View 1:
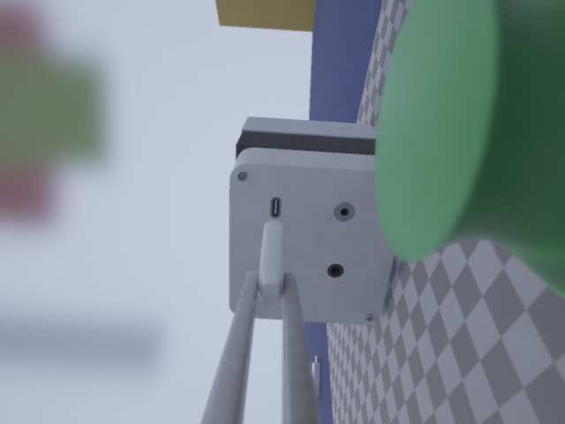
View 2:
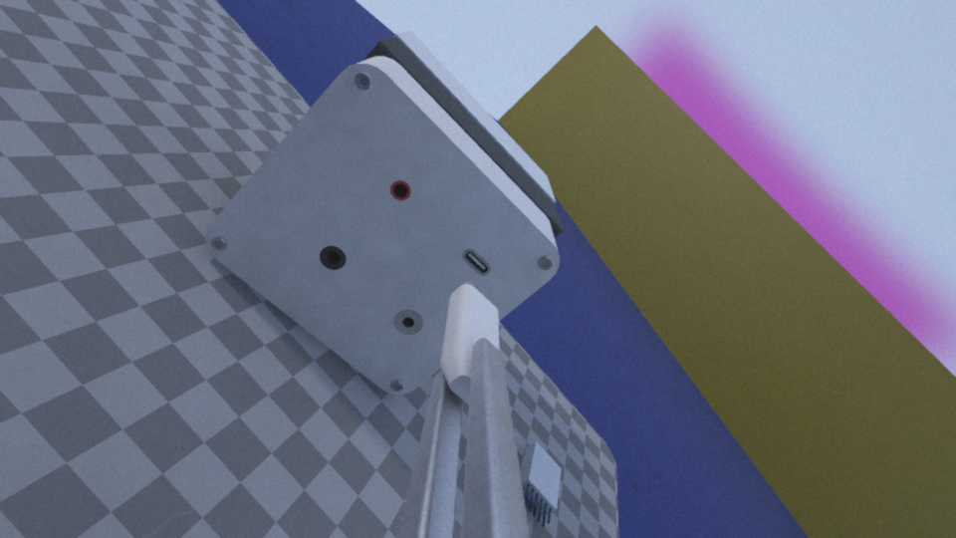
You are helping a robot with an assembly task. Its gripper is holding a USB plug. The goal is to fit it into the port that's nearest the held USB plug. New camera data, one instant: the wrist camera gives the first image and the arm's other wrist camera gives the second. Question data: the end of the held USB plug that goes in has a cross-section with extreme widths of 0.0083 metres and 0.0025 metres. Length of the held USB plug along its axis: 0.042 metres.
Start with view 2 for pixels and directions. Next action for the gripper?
It's lined up and straight, so push it straight in.
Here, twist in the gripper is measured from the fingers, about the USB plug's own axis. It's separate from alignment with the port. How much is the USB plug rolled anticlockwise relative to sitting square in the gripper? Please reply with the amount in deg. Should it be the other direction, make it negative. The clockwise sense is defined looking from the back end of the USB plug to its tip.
0
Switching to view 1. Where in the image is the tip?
[274, 227]
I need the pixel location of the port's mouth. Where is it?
[275, 207]
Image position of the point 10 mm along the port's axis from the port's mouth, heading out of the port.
[275, 217]
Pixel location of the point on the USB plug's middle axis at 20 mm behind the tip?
[272, 254]
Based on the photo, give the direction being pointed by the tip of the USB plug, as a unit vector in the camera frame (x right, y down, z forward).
[0.02, -0.43, 0.90]
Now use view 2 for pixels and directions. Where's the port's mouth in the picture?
[476, 262]
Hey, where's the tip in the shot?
[475, 292]
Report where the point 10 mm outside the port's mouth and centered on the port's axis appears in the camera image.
[475, 277]
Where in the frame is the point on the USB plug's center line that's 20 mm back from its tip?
[472, 332]
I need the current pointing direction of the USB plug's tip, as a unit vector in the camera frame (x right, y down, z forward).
[0.02, -0.43, 0.90]
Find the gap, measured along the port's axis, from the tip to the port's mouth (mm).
18.9 mm
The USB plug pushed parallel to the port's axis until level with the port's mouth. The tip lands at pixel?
[476, 262]
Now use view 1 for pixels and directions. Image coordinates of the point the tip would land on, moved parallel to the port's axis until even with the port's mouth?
[275, 207]
